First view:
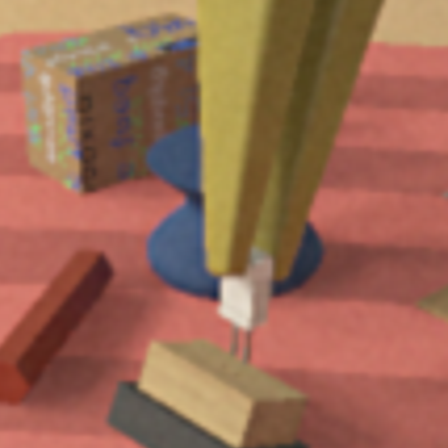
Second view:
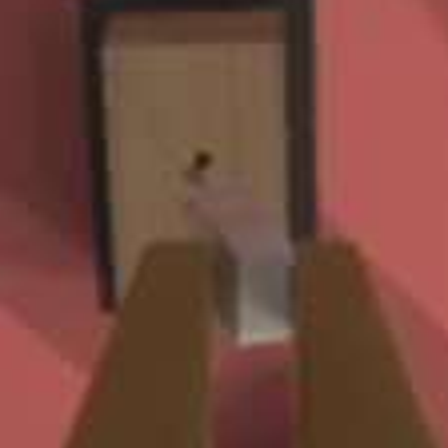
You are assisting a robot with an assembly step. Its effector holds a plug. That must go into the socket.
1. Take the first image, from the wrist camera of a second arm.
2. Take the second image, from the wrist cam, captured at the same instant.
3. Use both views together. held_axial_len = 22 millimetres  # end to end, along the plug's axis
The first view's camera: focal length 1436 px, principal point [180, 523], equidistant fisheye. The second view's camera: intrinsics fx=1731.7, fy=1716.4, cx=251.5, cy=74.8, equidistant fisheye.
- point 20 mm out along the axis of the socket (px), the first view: [262, 273]
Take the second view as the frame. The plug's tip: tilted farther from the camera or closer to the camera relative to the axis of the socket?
farther
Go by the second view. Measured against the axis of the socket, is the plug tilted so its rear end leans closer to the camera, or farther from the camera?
closer
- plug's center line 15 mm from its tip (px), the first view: [246, 287]
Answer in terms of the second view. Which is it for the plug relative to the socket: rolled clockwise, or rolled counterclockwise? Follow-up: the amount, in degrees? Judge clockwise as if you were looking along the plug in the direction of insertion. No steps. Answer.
clockwise, 2°
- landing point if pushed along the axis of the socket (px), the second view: [191, 178]
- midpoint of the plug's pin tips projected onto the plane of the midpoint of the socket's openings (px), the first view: [236, 371]
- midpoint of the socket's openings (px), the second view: [202, 178]
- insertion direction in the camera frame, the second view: [0.00, -0.33, 0.94]
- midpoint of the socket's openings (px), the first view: [232, 371]
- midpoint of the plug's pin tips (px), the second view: [190, 190]
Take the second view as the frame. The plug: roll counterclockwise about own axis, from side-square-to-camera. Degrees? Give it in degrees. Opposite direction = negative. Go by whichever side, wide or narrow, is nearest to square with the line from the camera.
-31
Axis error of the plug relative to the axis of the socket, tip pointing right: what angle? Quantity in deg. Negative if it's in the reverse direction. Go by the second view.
-17
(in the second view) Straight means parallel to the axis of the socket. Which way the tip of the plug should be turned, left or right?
It should be turned to the right.
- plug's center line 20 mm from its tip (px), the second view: [255, 284]
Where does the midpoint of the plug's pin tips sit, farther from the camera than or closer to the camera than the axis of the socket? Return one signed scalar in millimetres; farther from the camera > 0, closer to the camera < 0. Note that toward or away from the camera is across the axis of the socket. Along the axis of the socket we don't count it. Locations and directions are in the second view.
0
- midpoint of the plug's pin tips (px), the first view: [240, 358]
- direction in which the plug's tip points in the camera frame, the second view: [-0.28, -0.31, 0.91]
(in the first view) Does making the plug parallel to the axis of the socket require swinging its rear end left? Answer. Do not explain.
no
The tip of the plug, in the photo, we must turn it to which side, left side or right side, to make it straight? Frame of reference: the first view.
left
